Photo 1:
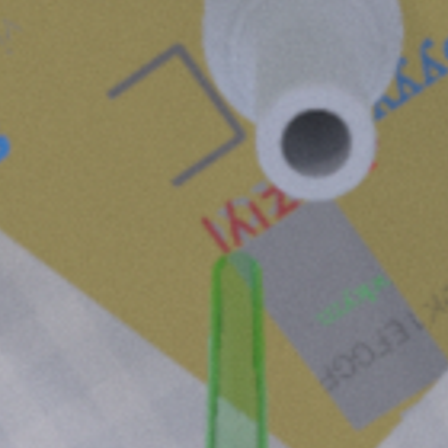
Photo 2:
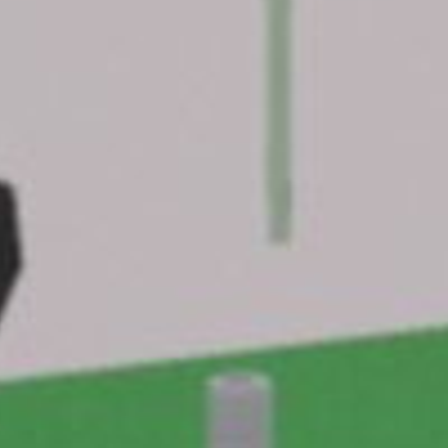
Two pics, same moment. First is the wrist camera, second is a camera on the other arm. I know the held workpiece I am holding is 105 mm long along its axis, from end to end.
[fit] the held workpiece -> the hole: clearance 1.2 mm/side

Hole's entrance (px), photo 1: [316, 143]
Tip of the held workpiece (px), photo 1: [236, 276]
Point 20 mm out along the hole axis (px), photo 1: [323, 204]
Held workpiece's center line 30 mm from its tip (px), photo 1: [236, 405]
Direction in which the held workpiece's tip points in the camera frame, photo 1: [0.00, -0.40, 0.92]
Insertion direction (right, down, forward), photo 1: [0.00, -0.40, 0.92]
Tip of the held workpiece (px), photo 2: [279, 243]
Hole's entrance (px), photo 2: [238, 379]
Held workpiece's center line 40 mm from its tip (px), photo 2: [278, 29]
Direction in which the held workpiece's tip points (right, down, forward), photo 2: [0.01, 1.00, -0.01]
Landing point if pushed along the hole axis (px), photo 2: [280, 373]
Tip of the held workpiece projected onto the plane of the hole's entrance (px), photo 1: [236, 195]
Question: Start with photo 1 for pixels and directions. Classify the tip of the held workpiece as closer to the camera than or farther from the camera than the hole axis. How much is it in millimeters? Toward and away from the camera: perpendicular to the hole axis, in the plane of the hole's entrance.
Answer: Farther, 5 mm
